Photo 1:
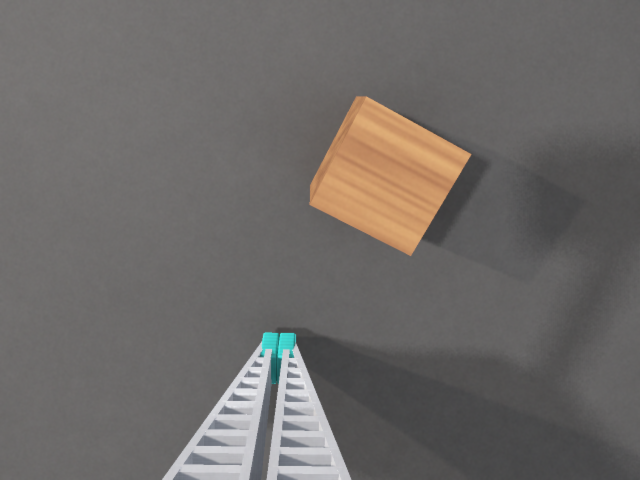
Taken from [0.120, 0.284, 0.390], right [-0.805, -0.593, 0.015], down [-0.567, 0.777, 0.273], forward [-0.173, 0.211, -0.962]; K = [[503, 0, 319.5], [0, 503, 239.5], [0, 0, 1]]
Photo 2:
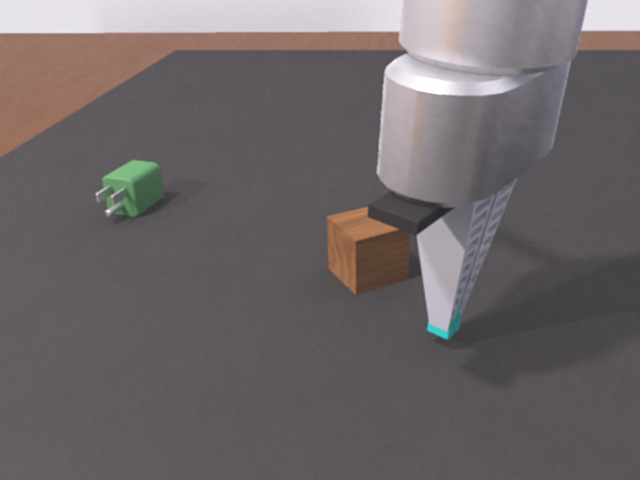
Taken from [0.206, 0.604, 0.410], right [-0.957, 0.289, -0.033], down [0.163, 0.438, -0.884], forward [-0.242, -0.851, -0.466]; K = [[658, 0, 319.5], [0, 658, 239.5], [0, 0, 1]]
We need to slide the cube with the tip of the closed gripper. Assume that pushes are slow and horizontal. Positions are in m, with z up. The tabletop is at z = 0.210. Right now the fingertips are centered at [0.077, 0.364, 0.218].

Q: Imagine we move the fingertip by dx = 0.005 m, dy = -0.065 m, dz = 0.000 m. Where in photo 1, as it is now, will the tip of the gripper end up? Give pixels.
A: [374, 202]

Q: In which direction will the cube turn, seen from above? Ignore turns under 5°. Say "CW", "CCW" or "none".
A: CCW

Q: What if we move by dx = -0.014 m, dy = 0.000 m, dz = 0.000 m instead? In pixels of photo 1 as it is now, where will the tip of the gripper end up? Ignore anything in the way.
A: [310, 365]

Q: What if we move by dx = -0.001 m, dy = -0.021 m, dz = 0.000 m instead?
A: [313, 306]
